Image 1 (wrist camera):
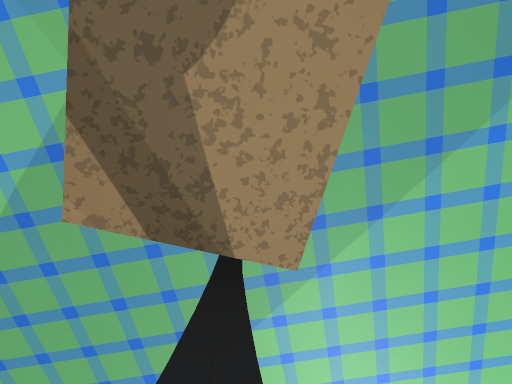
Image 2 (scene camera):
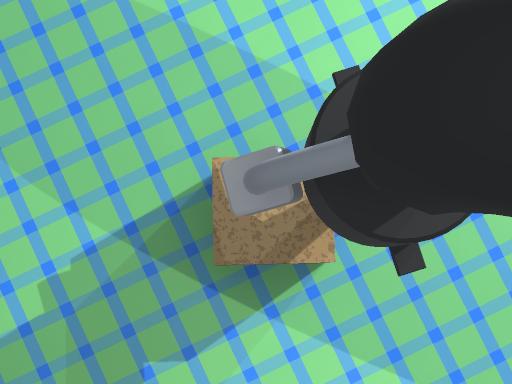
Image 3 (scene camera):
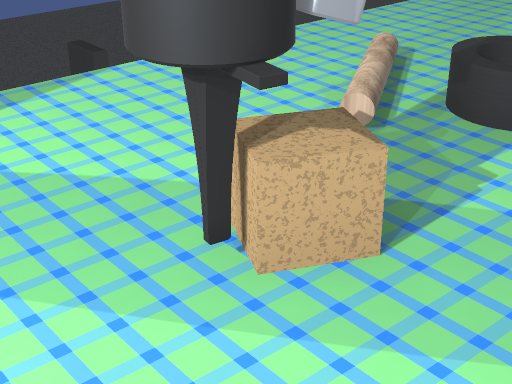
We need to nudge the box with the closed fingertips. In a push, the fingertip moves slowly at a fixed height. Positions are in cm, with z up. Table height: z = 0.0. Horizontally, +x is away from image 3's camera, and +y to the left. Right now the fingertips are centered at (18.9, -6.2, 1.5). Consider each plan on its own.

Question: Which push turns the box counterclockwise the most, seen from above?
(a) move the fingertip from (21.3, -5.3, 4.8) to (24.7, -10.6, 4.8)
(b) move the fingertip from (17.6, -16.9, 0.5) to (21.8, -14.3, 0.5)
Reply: (b)

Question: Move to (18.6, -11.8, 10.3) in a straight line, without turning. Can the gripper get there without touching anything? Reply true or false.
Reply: false

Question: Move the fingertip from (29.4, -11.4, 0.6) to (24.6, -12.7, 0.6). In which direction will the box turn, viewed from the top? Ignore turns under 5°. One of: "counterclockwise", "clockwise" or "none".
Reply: clockwise

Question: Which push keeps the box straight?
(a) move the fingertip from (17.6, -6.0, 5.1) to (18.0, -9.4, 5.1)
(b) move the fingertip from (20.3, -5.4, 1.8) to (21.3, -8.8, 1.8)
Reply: (b)

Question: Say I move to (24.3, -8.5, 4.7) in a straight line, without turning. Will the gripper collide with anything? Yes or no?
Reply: Yes
